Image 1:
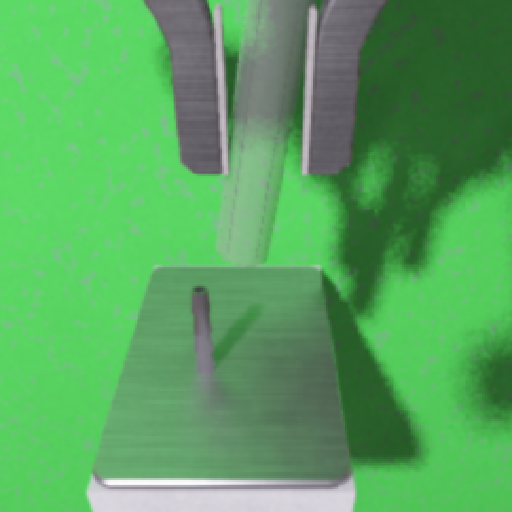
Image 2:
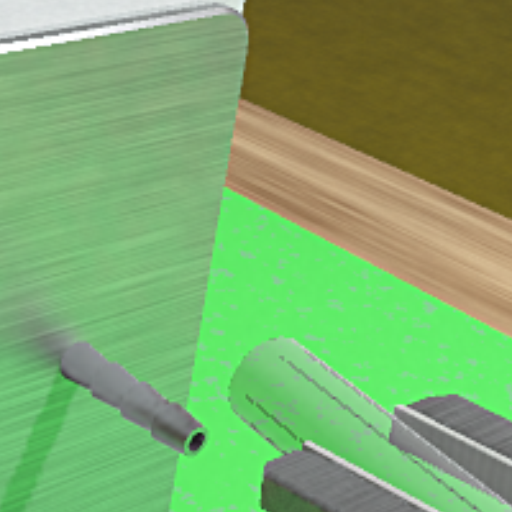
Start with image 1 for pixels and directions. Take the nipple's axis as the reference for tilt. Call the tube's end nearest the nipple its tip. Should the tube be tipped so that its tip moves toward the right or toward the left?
Its tip should move toward the right.
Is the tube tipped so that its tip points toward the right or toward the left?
Its tip points toward the left.
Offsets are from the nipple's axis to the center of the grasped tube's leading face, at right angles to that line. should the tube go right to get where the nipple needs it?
no
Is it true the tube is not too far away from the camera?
Yes
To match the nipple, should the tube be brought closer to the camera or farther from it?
Farther
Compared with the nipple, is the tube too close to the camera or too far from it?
Too close
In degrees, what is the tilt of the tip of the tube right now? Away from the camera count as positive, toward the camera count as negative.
+2.2°
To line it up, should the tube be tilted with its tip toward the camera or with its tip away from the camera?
Tilt it 2.2° with its tip toward the camera.
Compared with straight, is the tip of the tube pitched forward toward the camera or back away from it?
The tip is pitched back away from the camera.
